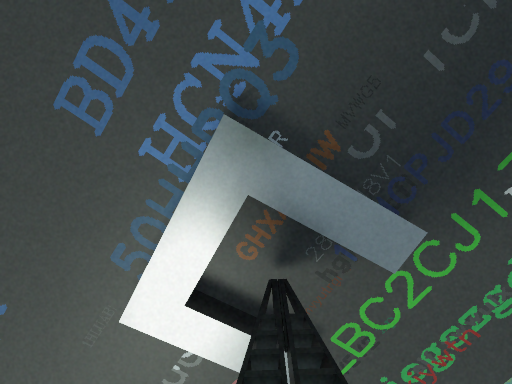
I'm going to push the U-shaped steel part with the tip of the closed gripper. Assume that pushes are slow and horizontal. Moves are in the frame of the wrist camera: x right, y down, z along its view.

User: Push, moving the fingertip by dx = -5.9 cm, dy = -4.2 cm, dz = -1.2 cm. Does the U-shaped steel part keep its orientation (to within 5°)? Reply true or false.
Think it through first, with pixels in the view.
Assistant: The push goes from (277, 282) to (148, 197).
In the view, it goes mostly left.
The center of mass is at (249, 262).
The push's line passes through the center of mass.
Pushing left, through the center of mass, slides it with almost no turn.
Answer: true
